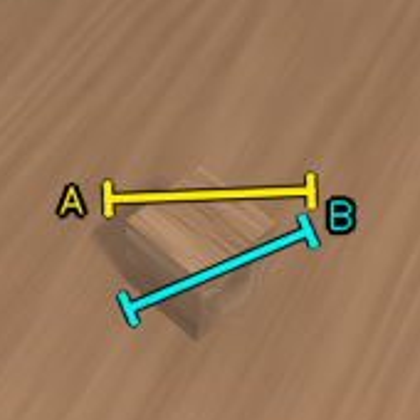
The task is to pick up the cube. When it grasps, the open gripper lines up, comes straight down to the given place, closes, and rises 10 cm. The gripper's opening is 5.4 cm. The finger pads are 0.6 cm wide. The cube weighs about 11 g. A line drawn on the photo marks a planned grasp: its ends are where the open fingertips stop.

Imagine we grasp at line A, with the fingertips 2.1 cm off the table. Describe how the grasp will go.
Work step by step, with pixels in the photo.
Open fingertips: (108, 199) and (311, 190)
Way in: clear.
The fingers overlap it by 0.6 cm from their tips.
They meet a corner or a slope.
That's too steep for friction to hold.
Answer: It slips out as the fingers close.
